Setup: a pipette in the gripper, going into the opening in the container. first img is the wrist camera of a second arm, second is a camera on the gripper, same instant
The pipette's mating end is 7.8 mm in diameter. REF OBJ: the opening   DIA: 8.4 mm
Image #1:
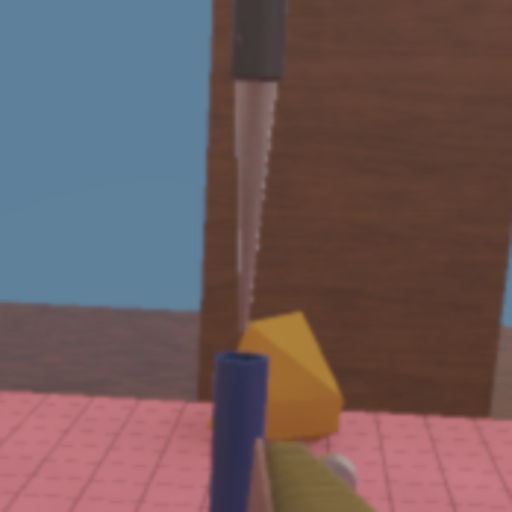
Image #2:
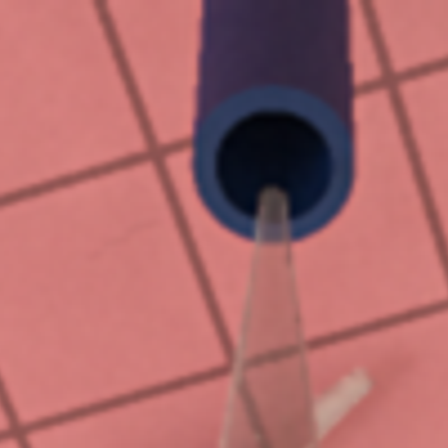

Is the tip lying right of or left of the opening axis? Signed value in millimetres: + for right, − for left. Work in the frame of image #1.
0.0
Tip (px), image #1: (243, 331)
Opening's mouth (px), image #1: (242, 357)
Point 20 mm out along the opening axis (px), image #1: (247, 261)
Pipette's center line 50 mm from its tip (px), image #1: (256, 77)
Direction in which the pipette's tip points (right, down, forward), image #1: [-0.03, 0.94, 0.34]
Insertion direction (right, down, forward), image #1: [-0.03, 0.94, 0.34]
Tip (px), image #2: (273, 199)
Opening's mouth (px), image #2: (273, 166)
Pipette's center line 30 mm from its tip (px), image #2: (270, 409)
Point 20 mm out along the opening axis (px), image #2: (272, 295)
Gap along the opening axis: 5.4 mm
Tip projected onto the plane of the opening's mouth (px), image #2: (273, 166)
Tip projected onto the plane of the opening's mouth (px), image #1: (242, 357)
